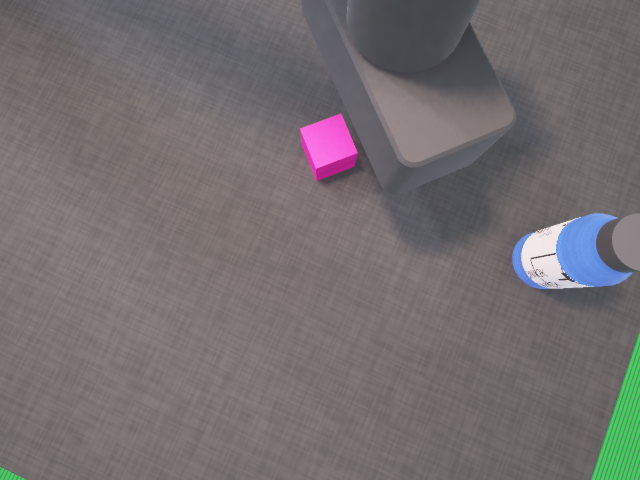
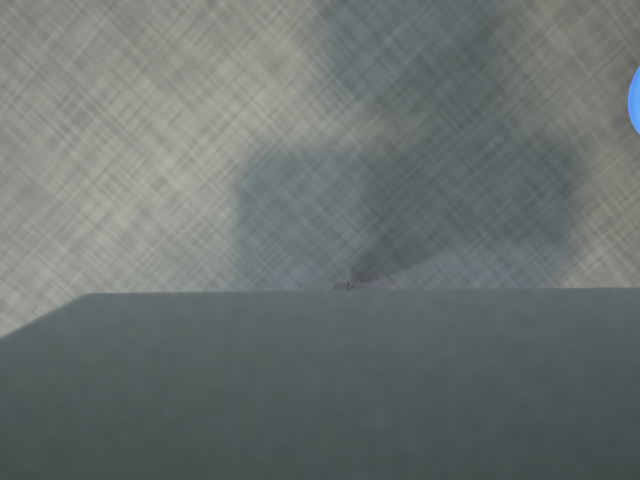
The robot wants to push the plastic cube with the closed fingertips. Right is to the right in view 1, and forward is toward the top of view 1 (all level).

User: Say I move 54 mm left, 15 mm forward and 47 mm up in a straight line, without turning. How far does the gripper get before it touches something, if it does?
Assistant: About 25 mm
